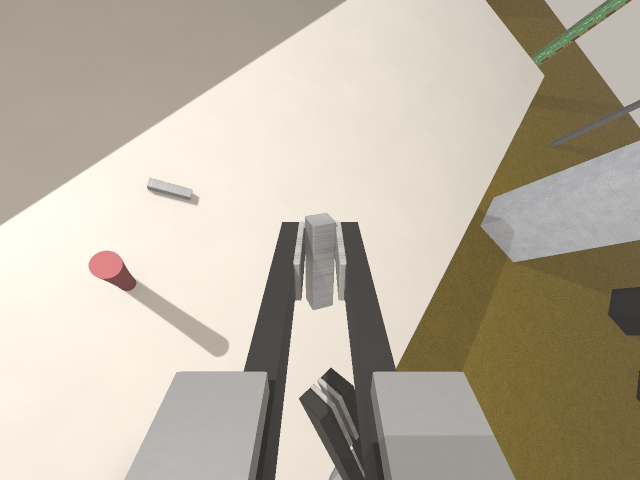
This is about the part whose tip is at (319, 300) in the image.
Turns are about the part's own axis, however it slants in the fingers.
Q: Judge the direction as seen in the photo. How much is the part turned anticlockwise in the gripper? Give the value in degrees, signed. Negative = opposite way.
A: 22
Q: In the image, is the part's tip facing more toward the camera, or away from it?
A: away
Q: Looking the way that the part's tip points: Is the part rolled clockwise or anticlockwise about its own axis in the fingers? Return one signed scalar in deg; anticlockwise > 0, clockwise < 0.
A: 22
